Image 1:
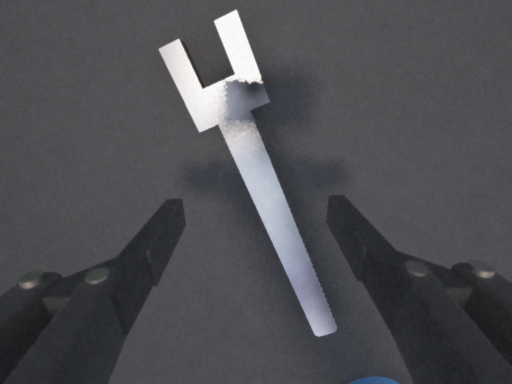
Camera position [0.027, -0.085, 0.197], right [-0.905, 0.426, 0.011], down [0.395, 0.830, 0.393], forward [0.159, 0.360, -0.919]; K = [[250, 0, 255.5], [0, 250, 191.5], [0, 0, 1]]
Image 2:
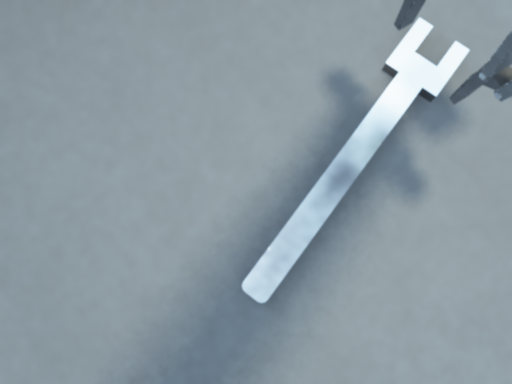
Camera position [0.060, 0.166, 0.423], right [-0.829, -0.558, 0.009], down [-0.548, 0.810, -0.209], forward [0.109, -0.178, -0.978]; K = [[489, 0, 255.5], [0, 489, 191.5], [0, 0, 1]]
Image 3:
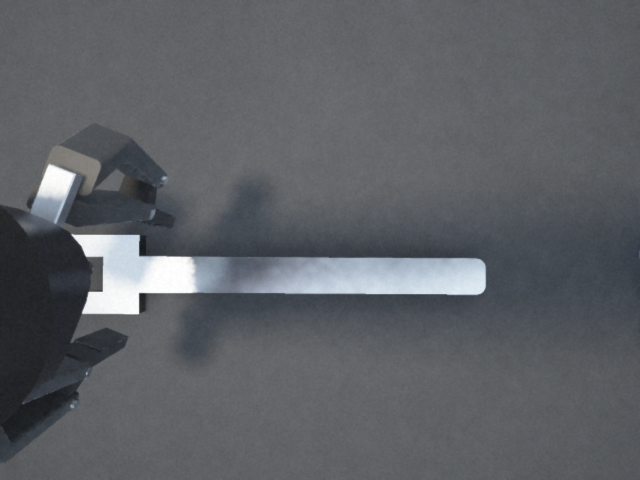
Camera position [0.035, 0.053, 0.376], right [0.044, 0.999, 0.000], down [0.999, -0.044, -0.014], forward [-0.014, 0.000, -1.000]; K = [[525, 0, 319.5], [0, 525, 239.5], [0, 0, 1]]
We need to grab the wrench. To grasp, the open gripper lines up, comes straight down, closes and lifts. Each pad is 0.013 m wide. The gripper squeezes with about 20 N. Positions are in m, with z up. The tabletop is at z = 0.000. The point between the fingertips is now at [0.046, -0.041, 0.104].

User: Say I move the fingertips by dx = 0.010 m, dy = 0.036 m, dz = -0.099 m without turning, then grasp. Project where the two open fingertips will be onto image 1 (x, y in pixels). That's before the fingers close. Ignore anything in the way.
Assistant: [226, 195] and [297, 194]

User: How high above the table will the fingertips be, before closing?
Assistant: 0.004 m

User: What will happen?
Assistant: It swings in the fingers, since they grip too far from its center of mass.

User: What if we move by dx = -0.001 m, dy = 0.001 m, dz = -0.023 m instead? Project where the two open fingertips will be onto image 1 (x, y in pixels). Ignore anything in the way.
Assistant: [198, 191] and [317, 188]

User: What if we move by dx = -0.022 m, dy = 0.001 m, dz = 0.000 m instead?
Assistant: [232, 192] and [379, 189]
